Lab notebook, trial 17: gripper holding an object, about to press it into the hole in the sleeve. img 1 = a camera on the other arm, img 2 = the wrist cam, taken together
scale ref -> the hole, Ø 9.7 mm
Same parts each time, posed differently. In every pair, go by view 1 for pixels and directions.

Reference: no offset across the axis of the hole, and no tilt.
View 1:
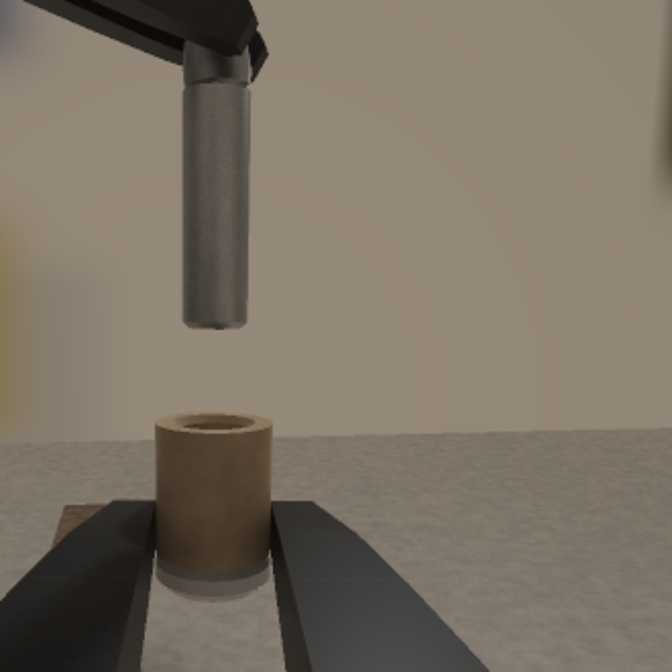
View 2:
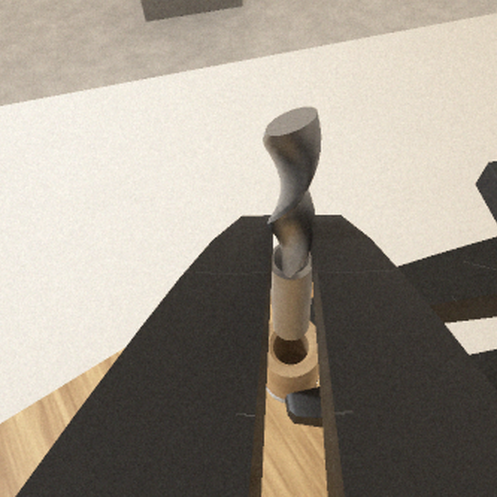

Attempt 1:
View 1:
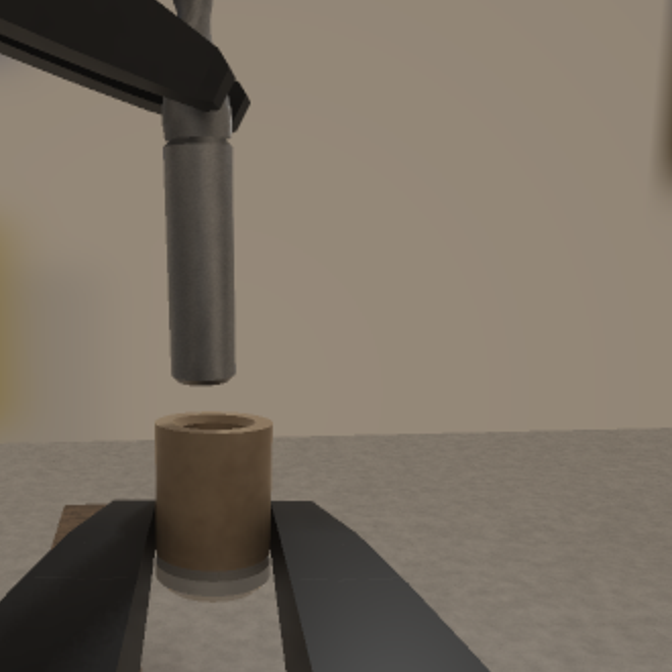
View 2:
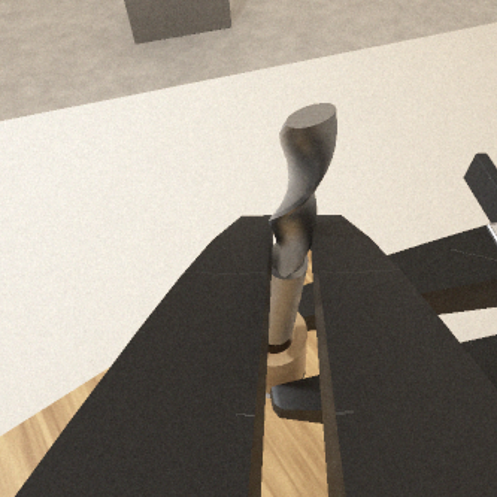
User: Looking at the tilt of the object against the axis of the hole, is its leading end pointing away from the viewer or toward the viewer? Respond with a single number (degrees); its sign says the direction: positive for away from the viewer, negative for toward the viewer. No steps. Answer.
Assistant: +5
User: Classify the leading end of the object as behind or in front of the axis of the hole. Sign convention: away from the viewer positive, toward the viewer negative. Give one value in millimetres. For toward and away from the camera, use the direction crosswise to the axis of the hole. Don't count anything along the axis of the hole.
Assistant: +0.2
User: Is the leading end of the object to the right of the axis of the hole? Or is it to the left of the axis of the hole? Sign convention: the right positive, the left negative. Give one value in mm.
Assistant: -1.5
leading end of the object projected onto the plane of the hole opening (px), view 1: [203, 421]

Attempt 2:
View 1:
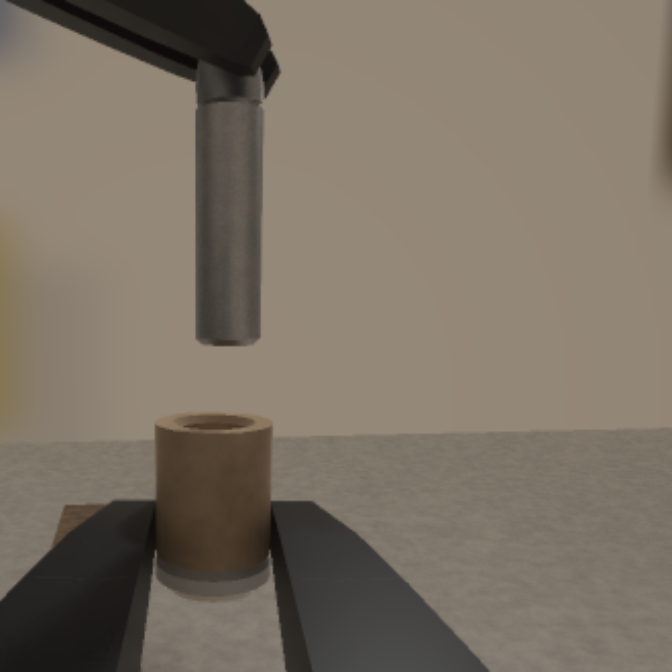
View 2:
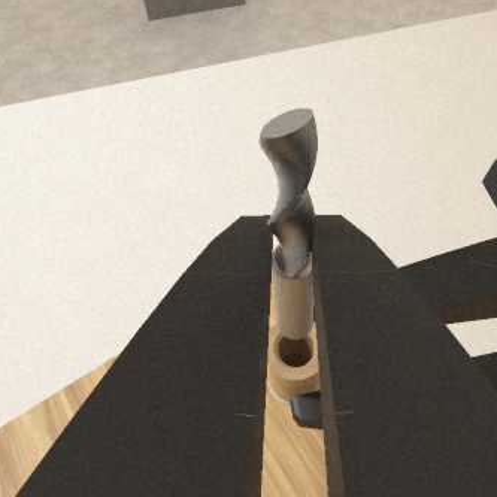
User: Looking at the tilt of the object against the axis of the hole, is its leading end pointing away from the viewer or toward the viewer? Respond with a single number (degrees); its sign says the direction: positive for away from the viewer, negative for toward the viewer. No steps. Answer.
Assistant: -1
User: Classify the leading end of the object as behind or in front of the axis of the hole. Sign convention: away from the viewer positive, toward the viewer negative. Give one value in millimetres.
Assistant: -0.1
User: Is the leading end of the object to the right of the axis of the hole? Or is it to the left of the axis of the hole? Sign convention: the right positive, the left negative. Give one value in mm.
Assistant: +1.8
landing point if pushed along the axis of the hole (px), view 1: [226, 422]

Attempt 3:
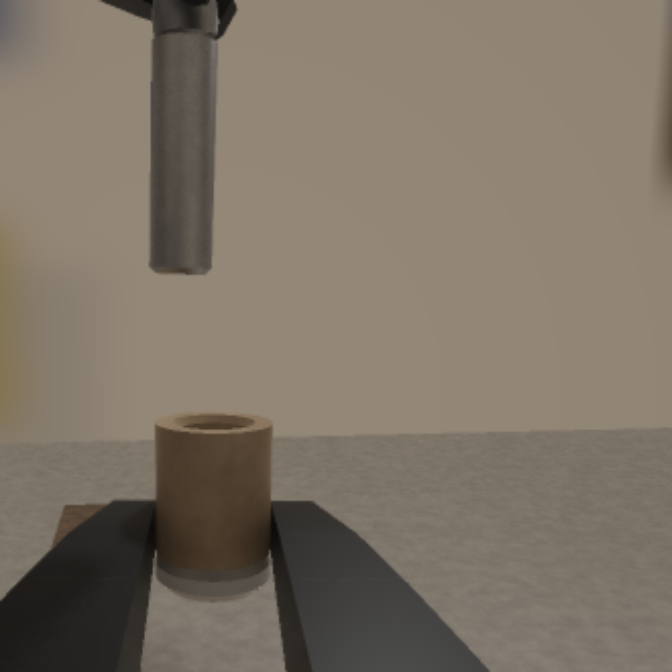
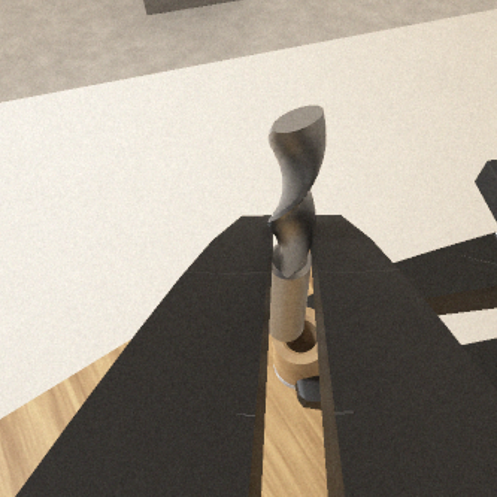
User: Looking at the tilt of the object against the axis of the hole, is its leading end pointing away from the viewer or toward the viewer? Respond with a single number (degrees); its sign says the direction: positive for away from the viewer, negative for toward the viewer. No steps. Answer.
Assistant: +2
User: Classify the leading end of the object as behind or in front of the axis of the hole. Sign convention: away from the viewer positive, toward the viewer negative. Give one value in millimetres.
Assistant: +5.5
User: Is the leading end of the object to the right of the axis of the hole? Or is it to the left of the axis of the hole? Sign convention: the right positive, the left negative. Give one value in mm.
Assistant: -4.9
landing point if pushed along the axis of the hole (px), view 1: [180, 414]

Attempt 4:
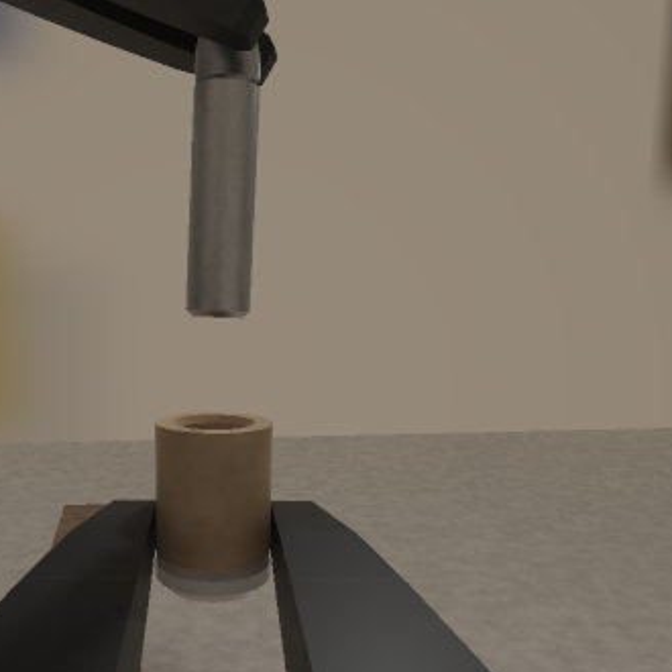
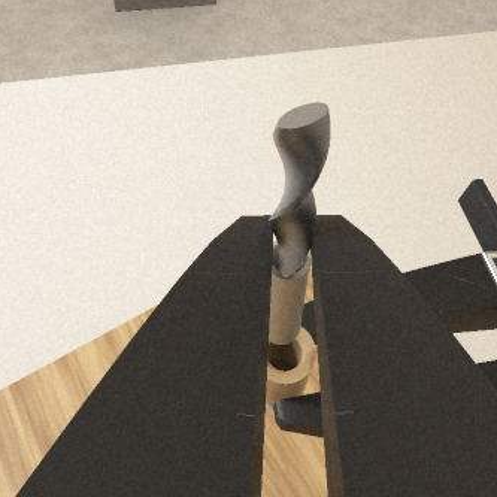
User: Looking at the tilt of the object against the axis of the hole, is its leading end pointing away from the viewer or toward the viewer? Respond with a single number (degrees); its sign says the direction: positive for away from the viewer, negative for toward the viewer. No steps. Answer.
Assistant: -2
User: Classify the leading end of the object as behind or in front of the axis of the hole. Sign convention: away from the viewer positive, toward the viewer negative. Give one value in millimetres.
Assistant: +2.2
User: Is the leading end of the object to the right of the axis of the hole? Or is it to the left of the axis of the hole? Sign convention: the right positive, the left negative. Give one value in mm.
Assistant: +0.4
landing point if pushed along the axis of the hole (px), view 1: [216, 418]

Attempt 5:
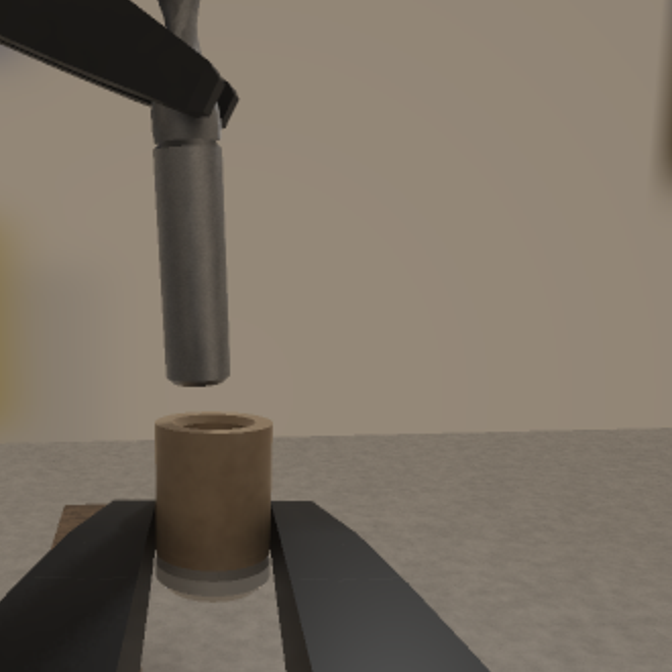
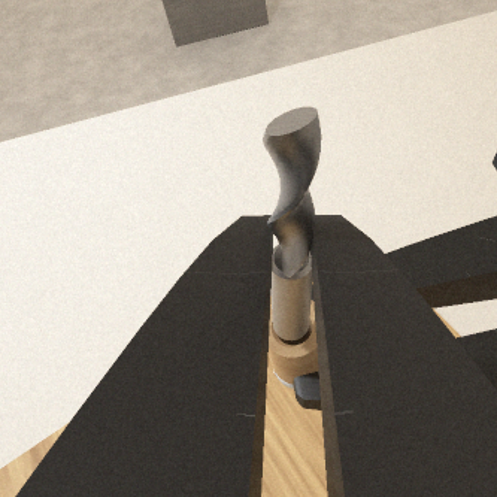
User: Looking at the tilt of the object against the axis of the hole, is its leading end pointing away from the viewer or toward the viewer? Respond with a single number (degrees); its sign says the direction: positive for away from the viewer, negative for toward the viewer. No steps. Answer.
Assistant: +5
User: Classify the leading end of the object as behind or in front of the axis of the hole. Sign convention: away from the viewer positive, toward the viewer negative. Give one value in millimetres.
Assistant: +0.6
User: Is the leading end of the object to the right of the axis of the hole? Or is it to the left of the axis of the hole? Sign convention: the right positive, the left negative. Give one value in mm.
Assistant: -2.2
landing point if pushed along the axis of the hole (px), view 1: [198, 420]
